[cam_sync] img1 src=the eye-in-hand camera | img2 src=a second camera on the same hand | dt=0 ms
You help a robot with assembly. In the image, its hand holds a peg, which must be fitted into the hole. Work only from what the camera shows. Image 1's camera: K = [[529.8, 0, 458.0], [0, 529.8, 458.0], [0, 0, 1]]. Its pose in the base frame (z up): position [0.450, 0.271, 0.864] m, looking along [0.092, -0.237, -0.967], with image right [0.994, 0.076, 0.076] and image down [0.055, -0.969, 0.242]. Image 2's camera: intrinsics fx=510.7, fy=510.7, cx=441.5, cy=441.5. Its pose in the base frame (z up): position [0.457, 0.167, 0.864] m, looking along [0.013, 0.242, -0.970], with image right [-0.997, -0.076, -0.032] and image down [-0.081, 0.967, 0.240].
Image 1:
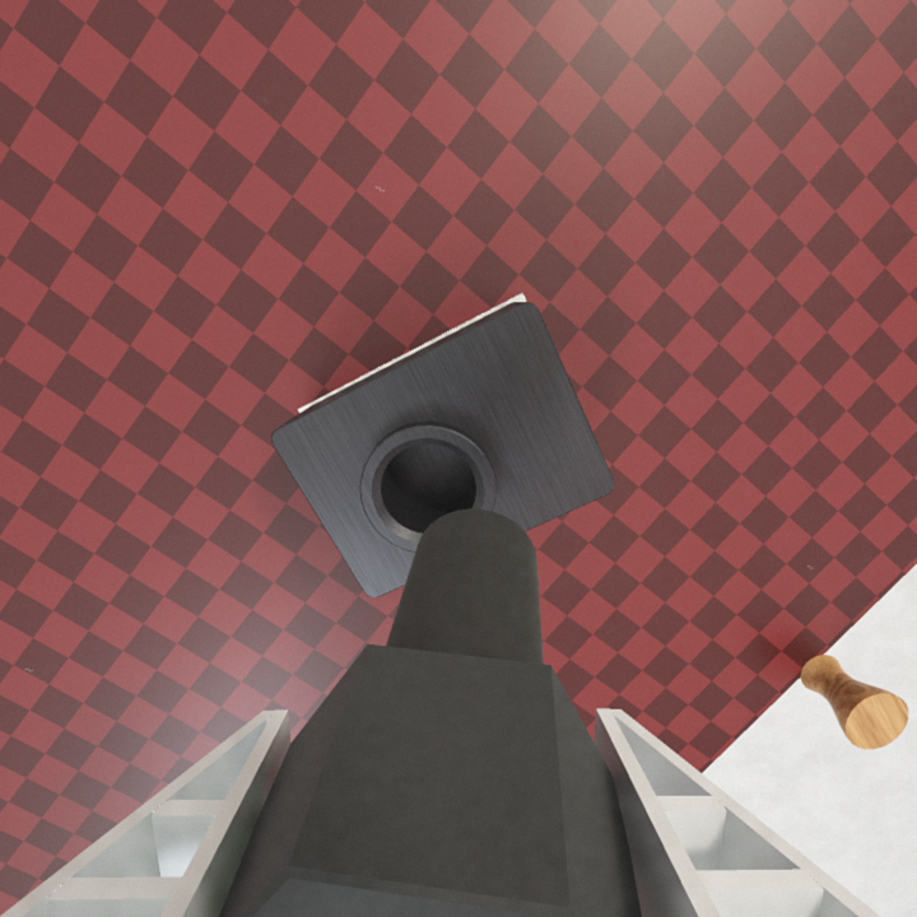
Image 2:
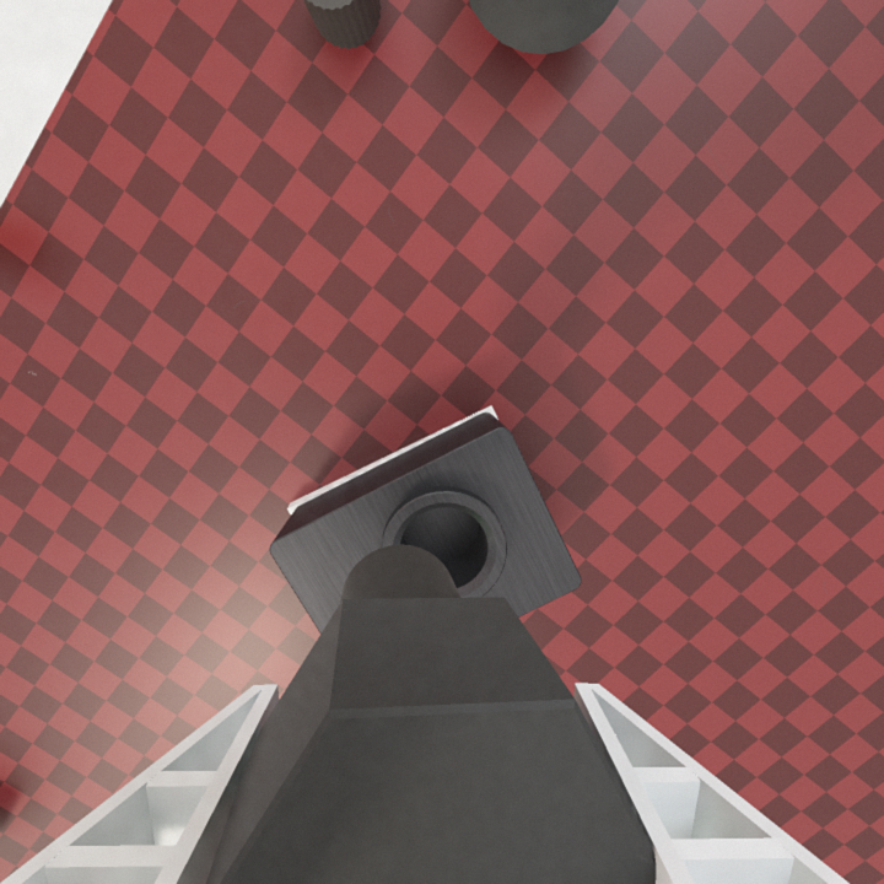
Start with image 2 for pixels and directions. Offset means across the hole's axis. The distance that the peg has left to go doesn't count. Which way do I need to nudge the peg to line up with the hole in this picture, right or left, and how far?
Right, 11.5 mm

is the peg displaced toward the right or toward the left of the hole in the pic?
toward the left

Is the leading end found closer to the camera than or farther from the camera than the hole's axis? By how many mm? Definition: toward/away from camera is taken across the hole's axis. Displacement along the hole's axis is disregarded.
Closer, 3.6 mm

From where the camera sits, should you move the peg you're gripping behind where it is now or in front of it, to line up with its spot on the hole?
Behind

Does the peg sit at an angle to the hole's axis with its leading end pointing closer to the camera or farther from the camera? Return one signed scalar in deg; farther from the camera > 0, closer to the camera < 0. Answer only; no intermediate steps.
6

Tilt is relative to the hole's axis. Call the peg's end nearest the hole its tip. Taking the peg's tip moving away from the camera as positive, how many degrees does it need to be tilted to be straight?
-6°

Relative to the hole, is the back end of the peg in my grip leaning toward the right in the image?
Yes
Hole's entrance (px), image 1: (427, 492)
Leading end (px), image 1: (475, 562)
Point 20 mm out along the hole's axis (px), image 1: (421, 524)
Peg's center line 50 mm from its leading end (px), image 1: (444, 815)
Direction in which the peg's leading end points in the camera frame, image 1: [0.10, -0.39, 0.91]
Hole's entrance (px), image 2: (444, 552)
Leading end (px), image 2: (398, 600)
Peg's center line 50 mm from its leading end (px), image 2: (425, 767)
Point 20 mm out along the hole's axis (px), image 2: (449, 587)
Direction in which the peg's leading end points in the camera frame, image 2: [-0.14, -0.08, 0.99]
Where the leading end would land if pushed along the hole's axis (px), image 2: (401, 542)
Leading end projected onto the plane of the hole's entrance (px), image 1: (473, 504)

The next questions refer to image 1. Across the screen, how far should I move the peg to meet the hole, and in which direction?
11.8 mm to the left

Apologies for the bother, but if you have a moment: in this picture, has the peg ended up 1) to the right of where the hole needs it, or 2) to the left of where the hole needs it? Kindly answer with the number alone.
1

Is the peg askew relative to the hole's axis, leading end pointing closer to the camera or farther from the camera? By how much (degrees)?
Closer, 7°

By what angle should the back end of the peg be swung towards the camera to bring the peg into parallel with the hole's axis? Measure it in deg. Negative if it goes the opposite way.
7

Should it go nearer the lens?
Yes
